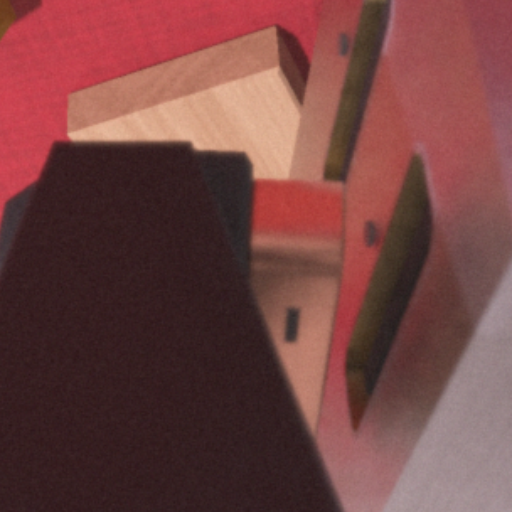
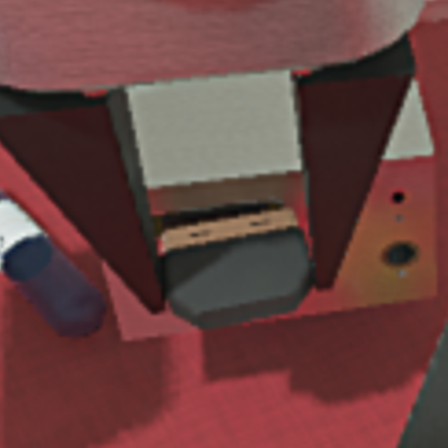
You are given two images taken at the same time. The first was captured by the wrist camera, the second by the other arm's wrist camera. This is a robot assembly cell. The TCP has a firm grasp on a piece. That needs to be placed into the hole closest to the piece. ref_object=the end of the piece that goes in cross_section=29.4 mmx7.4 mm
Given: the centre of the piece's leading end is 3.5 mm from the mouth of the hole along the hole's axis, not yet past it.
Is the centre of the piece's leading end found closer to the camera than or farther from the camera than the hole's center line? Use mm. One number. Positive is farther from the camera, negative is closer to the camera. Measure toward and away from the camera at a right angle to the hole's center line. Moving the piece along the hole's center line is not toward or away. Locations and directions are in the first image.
2.5

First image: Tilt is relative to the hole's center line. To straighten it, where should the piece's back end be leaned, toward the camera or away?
It should be leaned toward the camera.

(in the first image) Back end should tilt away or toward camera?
toward

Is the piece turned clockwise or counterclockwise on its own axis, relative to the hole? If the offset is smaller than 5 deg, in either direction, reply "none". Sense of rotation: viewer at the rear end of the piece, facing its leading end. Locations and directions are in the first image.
none

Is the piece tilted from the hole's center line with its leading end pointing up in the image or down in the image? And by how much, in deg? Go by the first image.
down, 3.5 deg

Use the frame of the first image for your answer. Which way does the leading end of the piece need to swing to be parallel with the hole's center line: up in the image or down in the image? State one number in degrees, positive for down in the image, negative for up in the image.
-3.5

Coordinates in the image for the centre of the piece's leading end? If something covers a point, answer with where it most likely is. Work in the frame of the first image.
(328, 329)

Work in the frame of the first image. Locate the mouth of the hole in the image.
(382, 308)

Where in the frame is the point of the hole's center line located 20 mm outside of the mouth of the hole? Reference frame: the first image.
(107, 308)

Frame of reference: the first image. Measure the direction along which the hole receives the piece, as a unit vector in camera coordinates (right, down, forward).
[1.00, 0.00, 0.00]

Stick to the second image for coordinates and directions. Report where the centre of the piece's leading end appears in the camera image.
(229, 228)

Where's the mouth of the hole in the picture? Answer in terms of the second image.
(215, 219)

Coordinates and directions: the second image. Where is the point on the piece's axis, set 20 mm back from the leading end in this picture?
(245, 299)

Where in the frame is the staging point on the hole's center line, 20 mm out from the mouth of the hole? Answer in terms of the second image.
(221, 284)

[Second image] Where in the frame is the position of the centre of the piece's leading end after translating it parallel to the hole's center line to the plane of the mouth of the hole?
(228, 217)

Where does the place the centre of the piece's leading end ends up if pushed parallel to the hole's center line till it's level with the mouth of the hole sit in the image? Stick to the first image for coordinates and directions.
(375, 329)

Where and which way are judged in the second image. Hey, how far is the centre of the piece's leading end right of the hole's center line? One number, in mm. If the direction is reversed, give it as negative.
2.9
